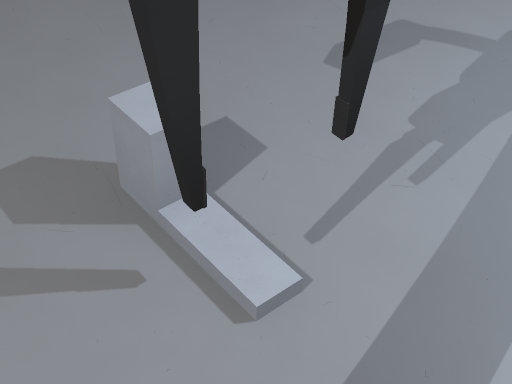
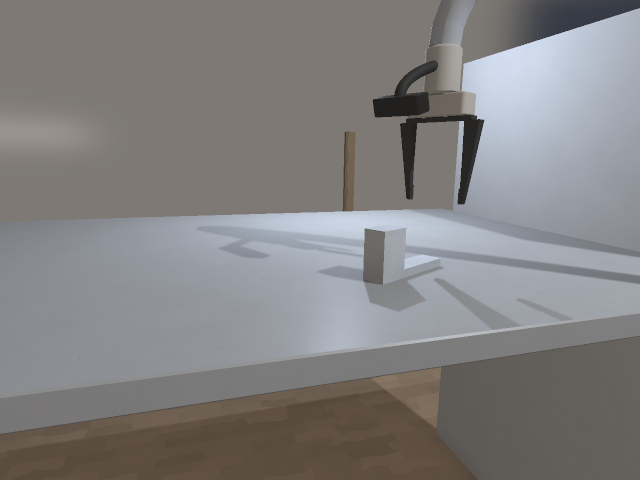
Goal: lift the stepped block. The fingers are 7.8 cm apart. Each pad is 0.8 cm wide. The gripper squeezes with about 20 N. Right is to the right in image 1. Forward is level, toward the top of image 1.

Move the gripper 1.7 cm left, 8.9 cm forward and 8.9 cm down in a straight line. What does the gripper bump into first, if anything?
The stepped block
